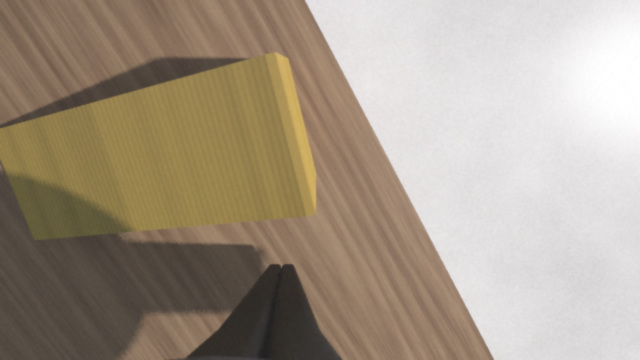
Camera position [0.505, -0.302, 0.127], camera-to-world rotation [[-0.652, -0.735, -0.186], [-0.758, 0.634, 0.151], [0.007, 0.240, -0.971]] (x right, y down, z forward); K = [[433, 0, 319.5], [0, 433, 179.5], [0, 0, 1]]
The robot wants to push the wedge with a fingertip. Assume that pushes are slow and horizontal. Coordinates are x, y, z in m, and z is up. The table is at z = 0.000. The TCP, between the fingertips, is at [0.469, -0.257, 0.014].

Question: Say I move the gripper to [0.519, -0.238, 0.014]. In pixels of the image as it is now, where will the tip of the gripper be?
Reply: [104, 191]

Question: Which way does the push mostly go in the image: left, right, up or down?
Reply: left

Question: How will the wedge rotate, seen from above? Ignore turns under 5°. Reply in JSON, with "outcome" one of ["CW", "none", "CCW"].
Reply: {"outcome": "CW"}
